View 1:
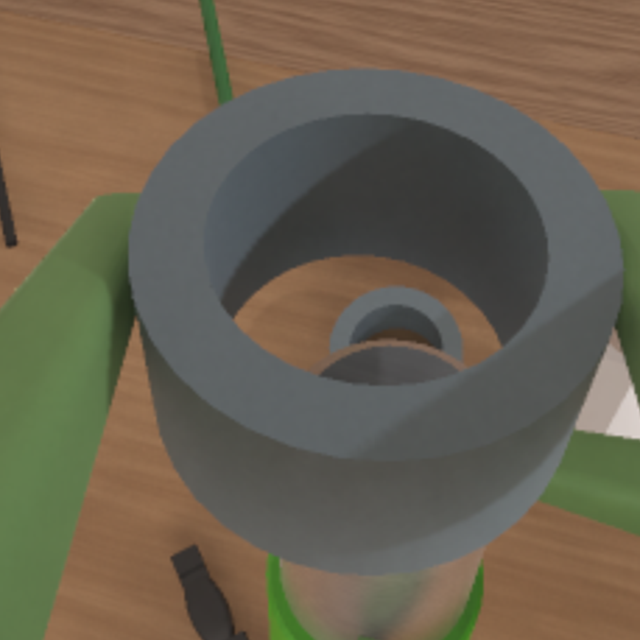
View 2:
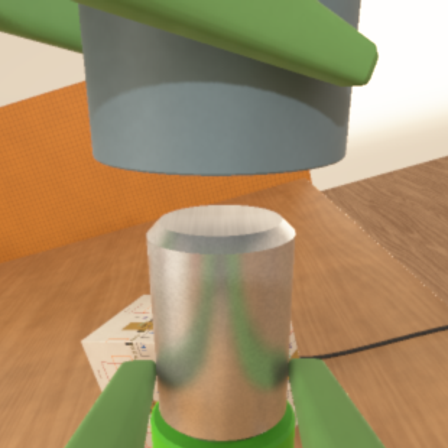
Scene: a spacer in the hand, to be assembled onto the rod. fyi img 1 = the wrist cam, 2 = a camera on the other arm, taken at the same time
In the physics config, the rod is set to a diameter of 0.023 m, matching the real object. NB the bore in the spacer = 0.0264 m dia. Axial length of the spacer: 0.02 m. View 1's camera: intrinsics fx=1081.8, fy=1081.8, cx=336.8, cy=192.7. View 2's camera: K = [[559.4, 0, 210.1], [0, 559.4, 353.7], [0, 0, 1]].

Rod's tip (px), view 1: [394, 430]
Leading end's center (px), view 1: [363, 371]
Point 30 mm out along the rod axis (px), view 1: [421, 239]
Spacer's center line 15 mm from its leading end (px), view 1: [372, 271]
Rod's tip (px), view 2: [220, 219]
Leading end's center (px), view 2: [219, 153]
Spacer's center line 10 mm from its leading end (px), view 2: [219, 80]
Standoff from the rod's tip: 0.91 cm
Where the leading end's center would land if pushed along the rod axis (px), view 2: [219, 213]
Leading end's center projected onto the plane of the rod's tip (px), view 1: [359, 420]
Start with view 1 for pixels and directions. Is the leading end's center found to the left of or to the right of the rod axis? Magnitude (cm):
Left, 0.35 cm
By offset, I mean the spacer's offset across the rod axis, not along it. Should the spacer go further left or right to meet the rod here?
right
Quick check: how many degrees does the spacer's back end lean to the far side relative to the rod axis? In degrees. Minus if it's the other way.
1
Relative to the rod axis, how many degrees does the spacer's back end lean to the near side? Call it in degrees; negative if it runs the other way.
-1
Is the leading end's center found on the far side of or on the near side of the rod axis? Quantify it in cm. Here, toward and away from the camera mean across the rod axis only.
Far side, 0.06 cm
